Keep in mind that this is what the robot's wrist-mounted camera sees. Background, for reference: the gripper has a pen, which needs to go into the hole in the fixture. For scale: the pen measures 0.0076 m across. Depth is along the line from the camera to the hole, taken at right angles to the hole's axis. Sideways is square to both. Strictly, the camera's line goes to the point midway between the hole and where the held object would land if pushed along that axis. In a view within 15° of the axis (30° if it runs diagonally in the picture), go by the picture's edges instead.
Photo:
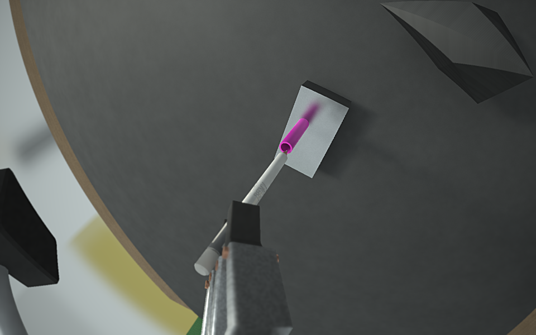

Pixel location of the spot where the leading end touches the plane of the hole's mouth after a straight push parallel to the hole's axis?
(287, 150)

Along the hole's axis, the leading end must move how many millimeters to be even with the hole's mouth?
0 mm

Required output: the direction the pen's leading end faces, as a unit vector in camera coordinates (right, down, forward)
[0.39, -0.52, 0.76]

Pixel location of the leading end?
(287, 150)

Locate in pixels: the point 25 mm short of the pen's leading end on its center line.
(275, 167)

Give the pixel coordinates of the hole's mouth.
(285, 147)

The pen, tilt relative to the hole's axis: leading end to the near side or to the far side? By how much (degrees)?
Far side, 4 degrees

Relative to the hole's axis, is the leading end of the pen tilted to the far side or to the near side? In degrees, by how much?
Far side, 4 degrees

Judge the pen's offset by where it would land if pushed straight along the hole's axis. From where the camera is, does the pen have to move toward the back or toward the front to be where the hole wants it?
front
